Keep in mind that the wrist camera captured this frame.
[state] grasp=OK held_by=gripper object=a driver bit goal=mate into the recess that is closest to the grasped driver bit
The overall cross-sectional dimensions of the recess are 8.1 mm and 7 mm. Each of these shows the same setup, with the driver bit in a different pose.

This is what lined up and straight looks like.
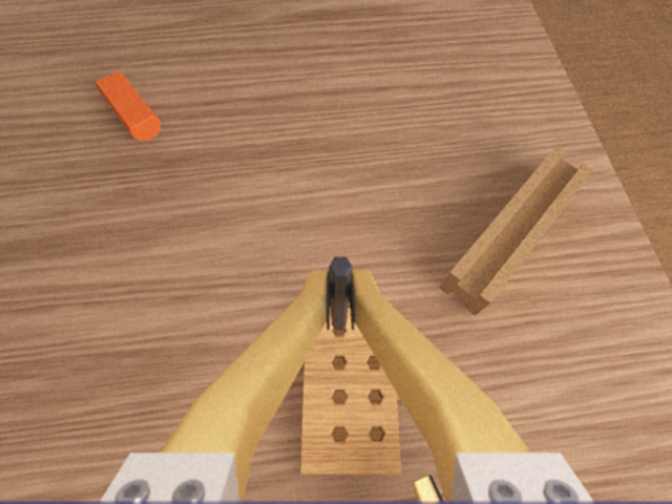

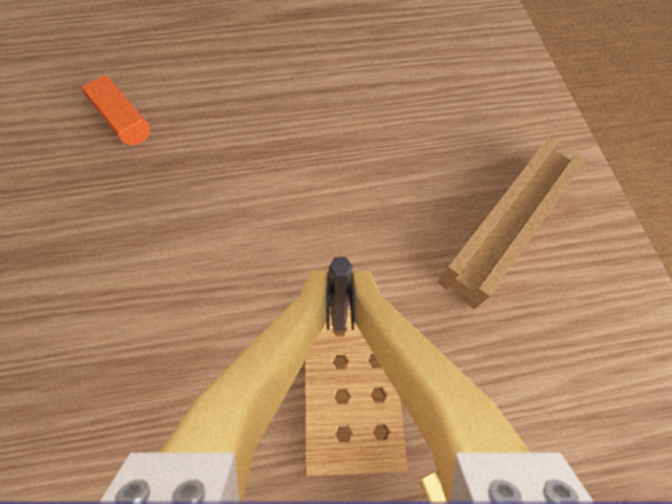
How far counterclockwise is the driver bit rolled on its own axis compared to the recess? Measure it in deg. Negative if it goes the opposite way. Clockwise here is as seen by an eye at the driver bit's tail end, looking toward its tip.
0
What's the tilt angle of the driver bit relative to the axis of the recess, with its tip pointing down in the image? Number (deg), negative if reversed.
0
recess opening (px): (338, 328)

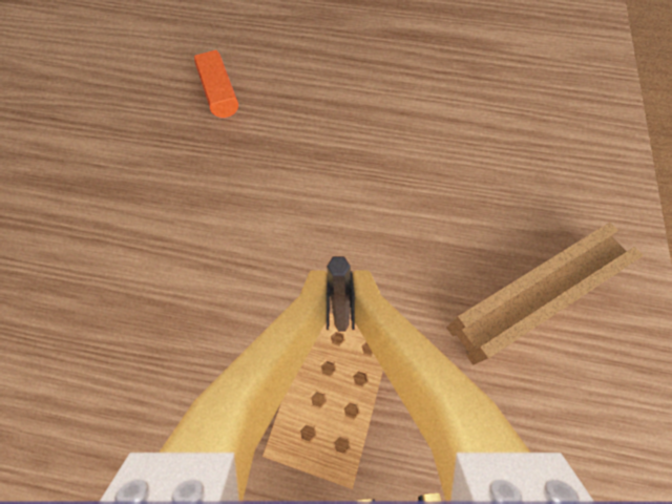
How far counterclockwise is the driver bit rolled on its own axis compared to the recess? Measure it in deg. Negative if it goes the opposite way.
17
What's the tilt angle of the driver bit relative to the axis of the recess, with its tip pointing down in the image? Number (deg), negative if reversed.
0
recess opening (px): (337, 338)

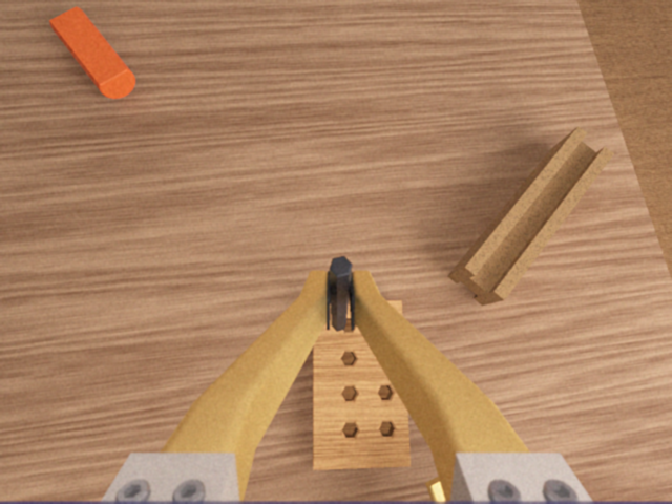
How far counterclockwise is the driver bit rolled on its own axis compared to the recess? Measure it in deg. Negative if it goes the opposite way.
12
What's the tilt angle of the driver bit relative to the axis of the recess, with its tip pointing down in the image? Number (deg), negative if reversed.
10
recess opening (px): (348, 324)

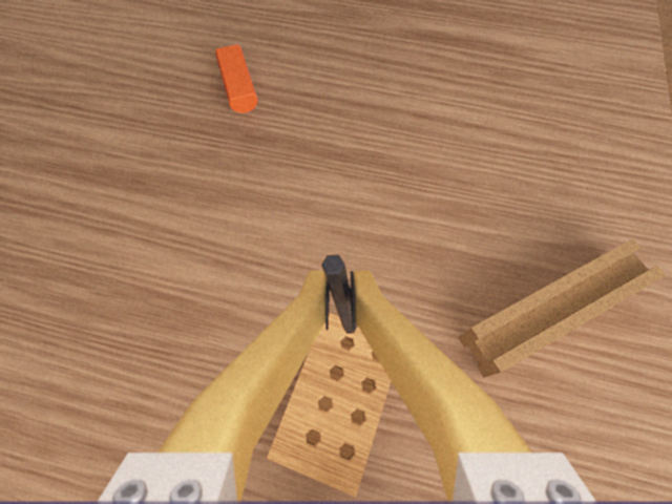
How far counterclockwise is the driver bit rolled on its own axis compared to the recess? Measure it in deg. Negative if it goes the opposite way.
21
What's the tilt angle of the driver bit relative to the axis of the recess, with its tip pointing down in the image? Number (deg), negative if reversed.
2
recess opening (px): (346, 342)
